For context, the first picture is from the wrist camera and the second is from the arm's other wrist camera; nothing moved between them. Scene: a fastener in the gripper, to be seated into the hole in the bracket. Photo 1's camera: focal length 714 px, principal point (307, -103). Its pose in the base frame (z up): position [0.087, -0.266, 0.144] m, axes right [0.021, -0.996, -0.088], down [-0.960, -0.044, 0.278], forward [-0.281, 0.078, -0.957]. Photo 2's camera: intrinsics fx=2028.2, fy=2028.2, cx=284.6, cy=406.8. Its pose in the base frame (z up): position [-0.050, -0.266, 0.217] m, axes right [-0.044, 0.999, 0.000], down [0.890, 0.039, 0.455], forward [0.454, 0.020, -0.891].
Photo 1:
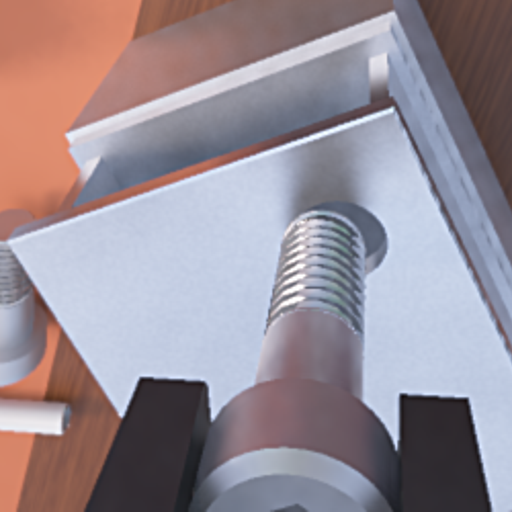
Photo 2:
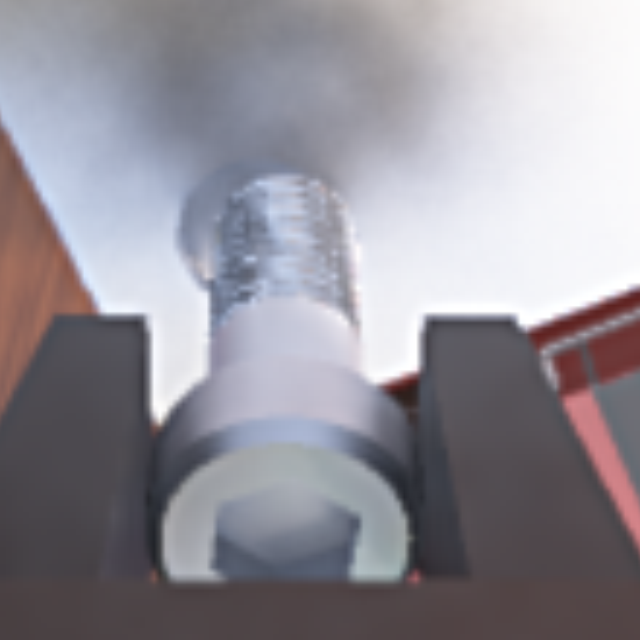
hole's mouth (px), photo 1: (340, 241)
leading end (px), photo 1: (323, 246)
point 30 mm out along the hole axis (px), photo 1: (326, 463)
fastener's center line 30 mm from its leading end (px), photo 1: (303, 441)
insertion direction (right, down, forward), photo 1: [0.09, -0.28, 0.96]
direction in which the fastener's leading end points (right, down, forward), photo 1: [0.09, -0.16, 0.98]
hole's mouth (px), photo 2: (258, 236)
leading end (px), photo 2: (285, 237)
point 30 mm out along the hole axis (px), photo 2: (253, 401)
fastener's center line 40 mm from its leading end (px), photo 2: (285, 537)
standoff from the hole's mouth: 1 mm
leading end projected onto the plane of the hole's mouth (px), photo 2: (285, 233)
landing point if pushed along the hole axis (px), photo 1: (324, 242)
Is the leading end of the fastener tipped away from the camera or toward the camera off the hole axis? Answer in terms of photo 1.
away
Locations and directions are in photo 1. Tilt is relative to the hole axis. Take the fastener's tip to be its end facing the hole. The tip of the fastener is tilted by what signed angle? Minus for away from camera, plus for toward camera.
-7°
